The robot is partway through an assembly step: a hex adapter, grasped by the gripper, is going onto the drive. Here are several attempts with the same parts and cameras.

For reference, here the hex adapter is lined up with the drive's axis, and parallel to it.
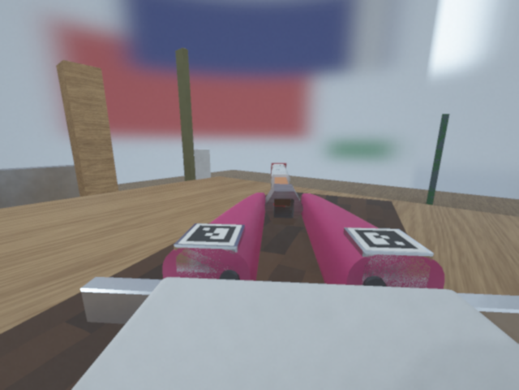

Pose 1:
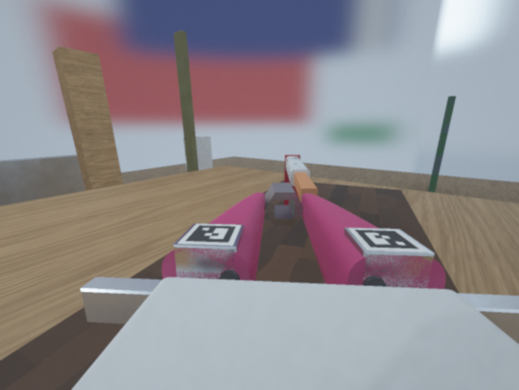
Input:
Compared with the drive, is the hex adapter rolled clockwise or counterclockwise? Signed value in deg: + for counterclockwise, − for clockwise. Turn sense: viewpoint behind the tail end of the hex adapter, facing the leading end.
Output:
-1

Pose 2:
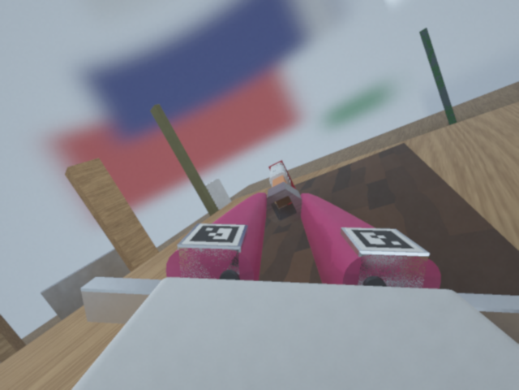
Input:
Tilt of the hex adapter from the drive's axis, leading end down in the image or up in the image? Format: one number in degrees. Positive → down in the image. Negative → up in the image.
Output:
0
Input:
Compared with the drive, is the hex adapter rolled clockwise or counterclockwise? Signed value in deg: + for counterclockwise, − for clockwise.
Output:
0

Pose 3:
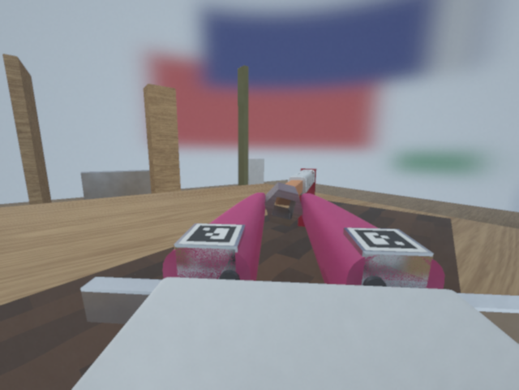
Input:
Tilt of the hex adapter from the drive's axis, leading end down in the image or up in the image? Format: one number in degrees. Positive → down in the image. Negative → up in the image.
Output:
-3
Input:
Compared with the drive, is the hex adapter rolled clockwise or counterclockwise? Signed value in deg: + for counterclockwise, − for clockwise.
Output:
-13
